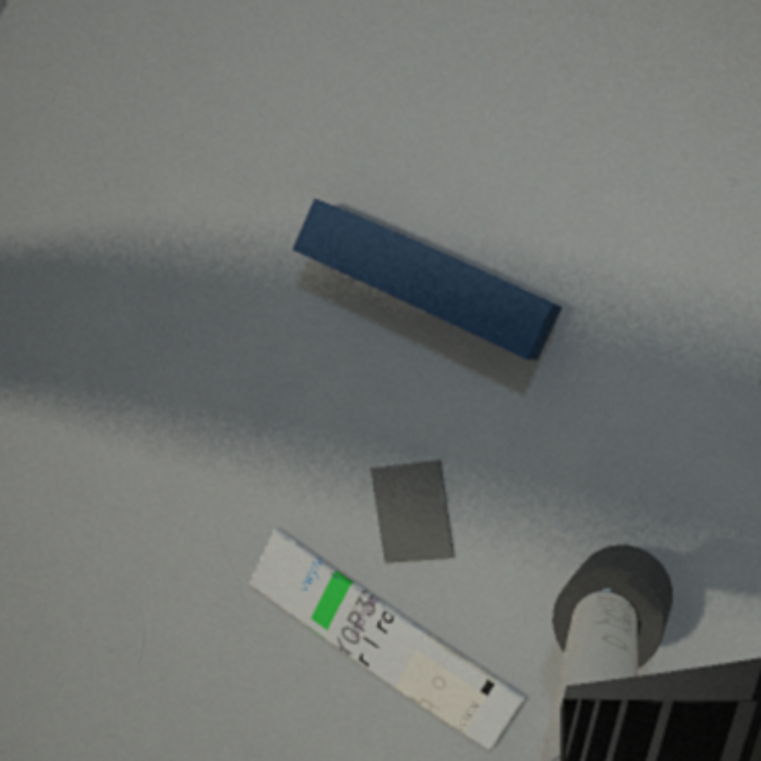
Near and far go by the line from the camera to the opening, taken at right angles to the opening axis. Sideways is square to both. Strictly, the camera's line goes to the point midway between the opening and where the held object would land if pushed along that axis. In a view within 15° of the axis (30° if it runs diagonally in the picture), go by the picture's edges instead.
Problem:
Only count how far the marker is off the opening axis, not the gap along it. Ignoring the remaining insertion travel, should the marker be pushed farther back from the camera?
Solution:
Yes.
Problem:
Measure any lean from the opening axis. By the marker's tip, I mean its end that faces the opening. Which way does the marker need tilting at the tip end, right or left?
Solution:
Right
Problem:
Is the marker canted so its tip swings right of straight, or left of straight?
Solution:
Left
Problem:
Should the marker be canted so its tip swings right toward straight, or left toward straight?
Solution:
Right
